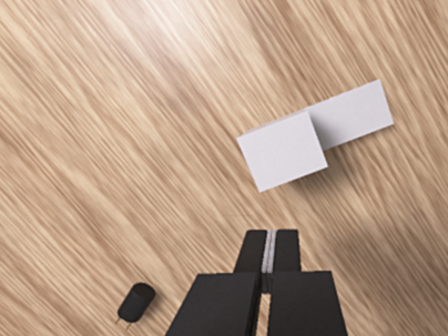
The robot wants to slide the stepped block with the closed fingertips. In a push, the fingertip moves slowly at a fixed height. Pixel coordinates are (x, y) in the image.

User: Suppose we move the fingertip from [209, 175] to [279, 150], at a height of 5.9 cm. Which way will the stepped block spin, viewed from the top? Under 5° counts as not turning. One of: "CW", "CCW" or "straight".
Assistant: straight
